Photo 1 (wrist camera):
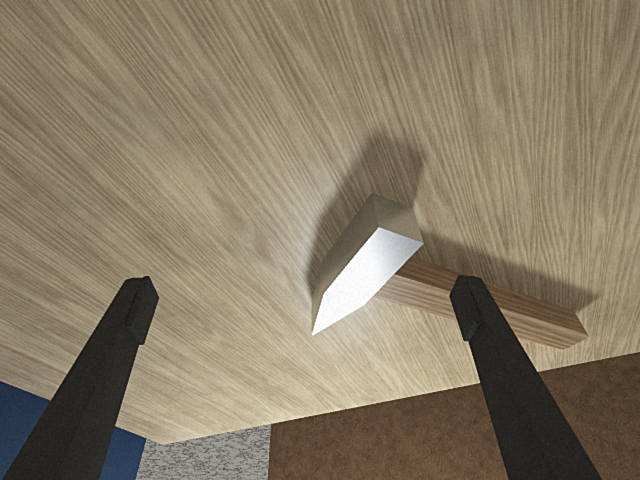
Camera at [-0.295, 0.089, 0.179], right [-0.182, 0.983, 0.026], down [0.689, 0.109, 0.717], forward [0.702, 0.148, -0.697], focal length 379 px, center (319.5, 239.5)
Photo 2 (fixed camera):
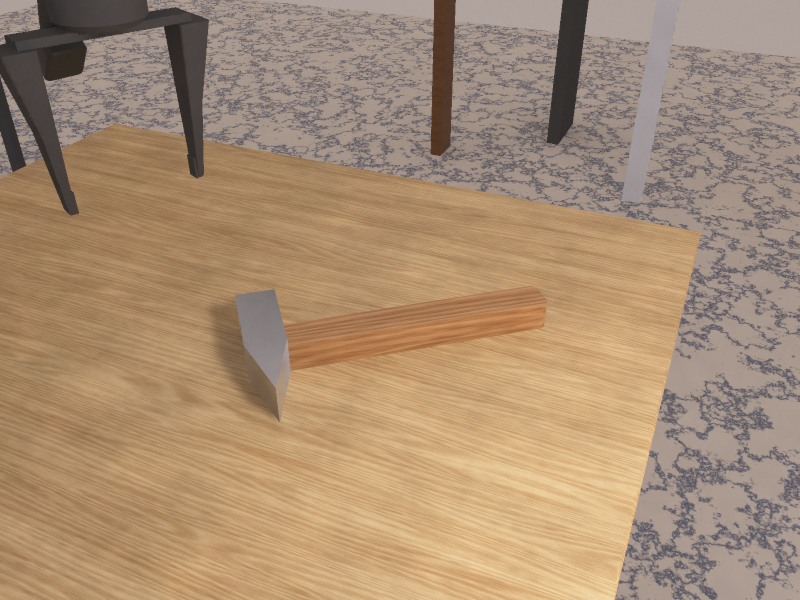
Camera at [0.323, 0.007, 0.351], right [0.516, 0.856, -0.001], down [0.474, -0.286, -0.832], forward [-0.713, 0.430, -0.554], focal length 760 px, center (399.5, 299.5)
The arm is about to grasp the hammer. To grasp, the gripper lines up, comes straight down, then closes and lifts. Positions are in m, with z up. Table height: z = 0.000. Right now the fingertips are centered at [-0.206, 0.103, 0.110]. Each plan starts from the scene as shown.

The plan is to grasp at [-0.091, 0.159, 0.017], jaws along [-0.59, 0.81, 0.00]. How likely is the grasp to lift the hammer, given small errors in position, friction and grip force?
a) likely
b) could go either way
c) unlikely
c

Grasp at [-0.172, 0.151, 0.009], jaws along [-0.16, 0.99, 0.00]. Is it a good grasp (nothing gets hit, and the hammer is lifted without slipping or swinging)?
No.

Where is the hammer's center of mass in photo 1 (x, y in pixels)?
[371, 269]
